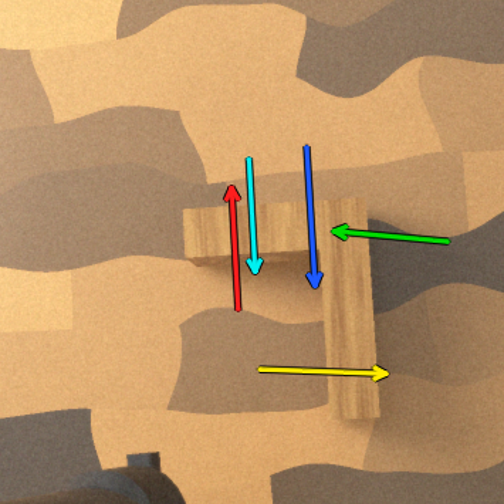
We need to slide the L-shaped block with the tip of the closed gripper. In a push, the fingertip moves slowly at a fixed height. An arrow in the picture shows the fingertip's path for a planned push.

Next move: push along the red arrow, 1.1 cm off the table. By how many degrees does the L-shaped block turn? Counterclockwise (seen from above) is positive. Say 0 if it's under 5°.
-35
